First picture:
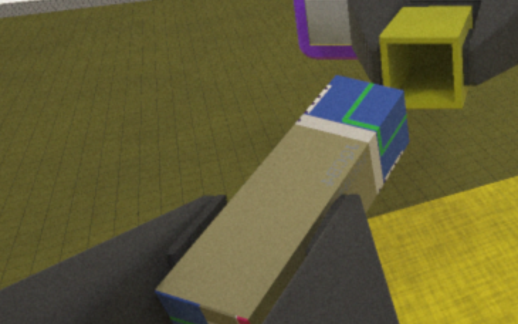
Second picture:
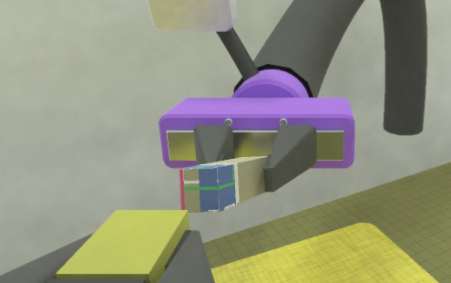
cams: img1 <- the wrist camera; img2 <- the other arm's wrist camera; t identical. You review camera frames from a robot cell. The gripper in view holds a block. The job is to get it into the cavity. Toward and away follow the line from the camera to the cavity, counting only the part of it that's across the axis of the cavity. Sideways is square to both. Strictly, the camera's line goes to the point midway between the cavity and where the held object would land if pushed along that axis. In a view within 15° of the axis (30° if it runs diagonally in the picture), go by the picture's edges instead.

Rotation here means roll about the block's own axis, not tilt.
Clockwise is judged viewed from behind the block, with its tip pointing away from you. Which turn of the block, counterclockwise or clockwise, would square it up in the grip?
counterclockwise
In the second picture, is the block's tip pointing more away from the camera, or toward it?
toward
